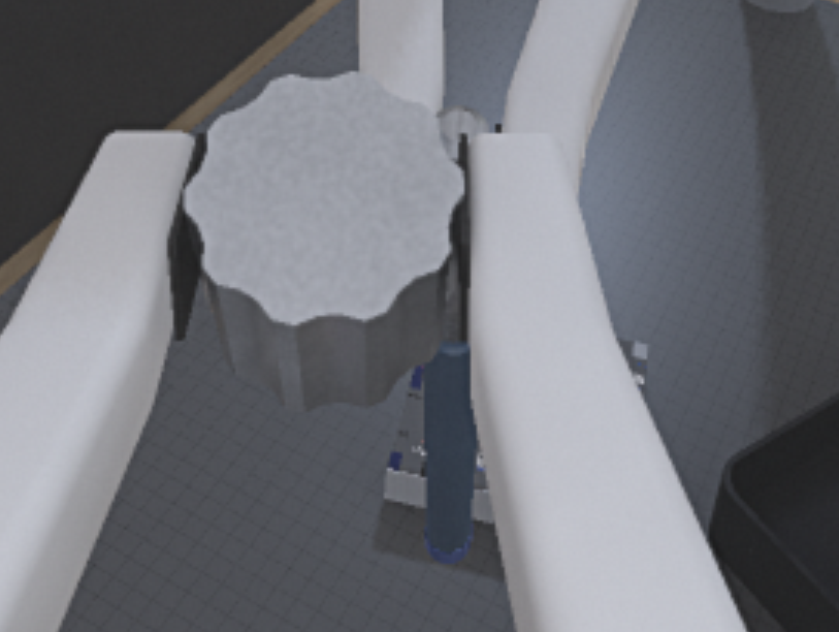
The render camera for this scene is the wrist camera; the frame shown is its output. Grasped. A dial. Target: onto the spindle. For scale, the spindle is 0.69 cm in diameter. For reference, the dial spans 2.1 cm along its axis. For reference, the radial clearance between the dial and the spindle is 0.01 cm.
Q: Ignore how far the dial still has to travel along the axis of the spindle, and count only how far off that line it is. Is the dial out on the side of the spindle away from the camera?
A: No
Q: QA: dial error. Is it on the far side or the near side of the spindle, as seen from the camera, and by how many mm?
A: Near side, 18.9 mm
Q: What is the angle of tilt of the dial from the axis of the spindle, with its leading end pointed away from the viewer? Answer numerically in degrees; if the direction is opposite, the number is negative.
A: 3
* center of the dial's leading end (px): (331, 287)
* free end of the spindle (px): (458, 124)
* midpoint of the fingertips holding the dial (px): (334, 179)
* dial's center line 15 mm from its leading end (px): (327, 220)
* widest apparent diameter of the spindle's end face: 35 px
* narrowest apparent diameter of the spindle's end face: 30 px
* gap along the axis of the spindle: 0.0012 m
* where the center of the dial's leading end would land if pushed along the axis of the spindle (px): (332, 293)
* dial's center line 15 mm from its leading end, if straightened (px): (322, 213)
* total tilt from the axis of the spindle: 3°
